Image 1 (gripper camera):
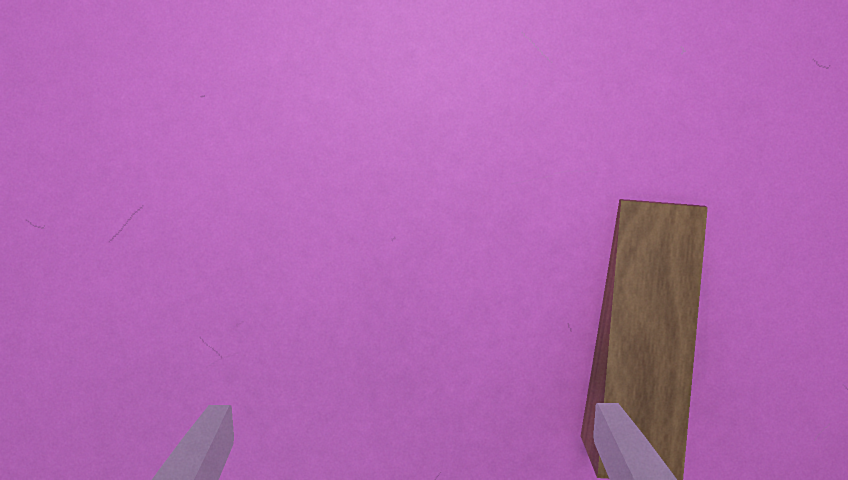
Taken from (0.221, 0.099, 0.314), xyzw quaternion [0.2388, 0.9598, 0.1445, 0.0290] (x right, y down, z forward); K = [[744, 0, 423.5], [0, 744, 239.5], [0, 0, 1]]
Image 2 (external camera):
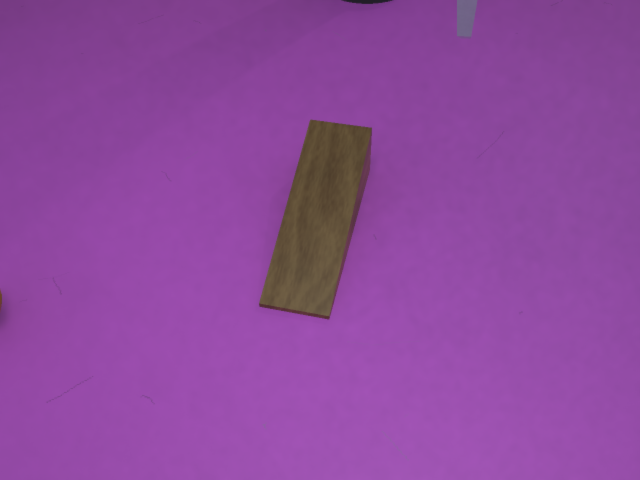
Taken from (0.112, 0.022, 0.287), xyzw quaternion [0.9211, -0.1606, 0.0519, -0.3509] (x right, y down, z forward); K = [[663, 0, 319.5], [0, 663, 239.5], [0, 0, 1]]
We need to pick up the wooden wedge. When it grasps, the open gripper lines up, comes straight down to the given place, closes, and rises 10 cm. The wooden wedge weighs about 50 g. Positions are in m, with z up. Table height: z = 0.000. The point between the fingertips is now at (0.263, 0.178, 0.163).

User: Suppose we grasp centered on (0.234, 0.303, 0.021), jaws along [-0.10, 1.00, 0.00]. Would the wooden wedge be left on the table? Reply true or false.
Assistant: true
